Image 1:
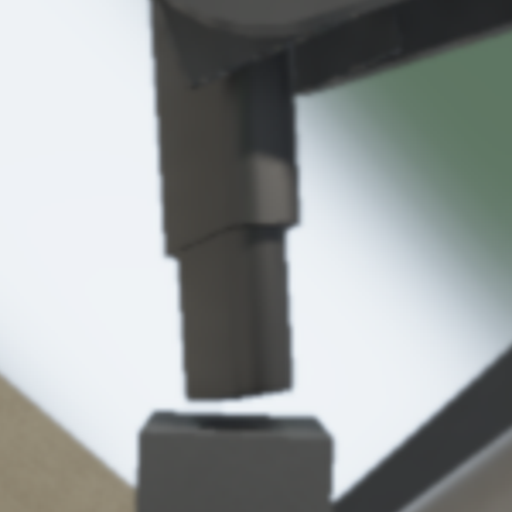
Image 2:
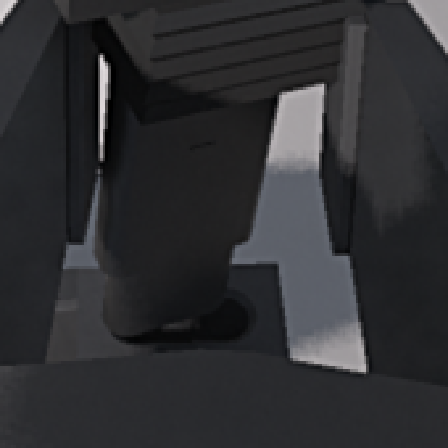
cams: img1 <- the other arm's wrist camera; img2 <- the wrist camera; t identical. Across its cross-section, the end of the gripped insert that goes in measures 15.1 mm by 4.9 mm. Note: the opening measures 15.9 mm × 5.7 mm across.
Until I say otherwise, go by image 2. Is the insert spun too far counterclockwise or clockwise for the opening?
Counterclockwise
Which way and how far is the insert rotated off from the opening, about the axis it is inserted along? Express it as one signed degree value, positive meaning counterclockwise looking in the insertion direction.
+21°
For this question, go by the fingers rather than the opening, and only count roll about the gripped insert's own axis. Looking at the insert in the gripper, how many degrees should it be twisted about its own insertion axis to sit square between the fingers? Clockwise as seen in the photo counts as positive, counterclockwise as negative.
26°
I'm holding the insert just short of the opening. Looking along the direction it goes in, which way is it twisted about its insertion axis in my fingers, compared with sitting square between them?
Counterclockwise
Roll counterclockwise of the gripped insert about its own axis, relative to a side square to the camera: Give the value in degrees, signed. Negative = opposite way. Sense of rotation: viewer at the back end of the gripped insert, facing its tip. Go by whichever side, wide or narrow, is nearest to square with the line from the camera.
30
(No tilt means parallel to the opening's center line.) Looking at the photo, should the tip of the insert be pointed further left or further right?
It should be pointed further right.
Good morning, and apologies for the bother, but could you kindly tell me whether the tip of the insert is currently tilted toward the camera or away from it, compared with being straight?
Toward
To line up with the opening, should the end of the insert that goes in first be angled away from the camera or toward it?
away
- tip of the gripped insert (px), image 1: (237, 398)
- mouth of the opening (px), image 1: (235, 422)
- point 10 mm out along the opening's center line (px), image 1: (241, 291)
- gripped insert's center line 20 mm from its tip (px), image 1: (222, 131)
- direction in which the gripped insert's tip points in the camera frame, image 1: [0.06, 1.00, 0.06]
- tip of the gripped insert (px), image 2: (163, 308)
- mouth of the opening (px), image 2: (181, 316)
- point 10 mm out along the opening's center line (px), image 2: (182, 267)
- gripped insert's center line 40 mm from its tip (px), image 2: (202, 44)
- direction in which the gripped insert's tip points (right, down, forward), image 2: [-0.08, 0.79, 0.61]
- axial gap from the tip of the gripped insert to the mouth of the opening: 2.0 mm
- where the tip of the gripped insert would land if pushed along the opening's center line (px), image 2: (163, 317)
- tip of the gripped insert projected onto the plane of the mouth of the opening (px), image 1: (236, 424)
